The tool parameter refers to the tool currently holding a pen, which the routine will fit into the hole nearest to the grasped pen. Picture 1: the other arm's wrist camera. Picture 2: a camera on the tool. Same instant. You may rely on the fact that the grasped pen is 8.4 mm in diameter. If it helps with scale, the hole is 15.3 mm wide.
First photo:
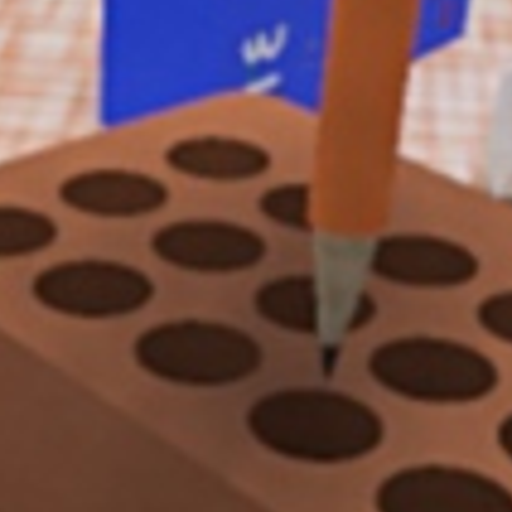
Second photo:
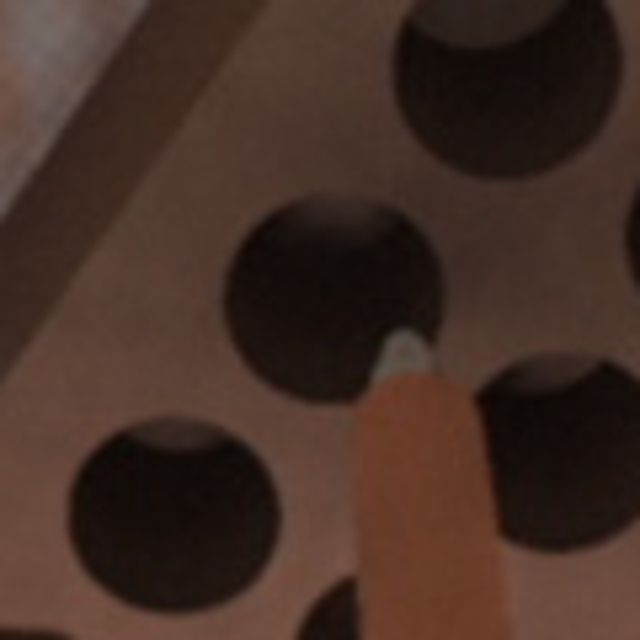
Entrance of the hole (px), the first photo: (315, 424)
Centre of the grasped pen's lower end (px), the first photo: (326, 377)
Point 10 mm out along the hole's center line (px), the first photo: (325, 345)
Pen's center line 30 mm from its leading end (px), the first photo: (361, 117)
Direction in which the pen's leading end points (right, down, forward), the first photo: [-0.03, 0.78, 0.63]
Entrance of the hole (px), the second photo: (334, 301)
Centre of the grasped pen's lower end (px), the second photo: (401, 322)
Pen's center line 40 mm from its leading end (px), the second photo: (430, 580)
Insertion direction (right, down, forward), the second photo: [-0.02, -0.55, 0.83]
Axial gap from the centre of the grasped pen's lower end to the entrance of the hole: 3.5 mm
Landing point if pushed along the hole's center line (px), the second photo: (399, 303)
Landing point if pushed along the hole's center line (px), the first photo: (323, 404)

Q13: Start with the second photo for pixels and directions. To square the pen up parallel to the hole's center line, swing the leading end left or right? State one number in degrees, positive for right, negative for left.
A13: 0
